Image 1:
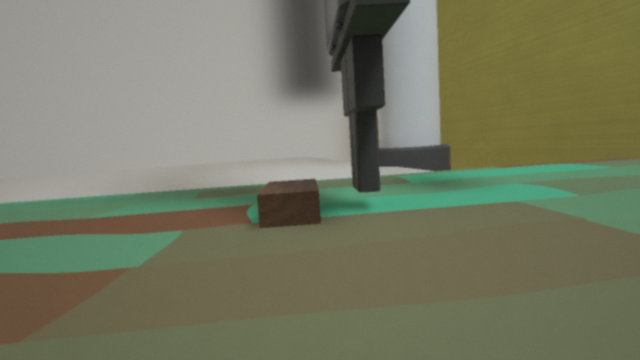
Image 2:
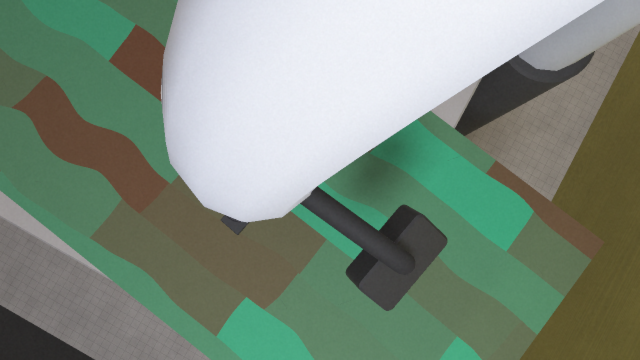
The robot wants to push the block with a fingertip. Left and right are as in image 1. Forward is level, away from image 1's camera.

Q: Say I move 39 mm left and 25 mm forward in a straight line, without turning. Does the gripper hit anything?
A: Yes
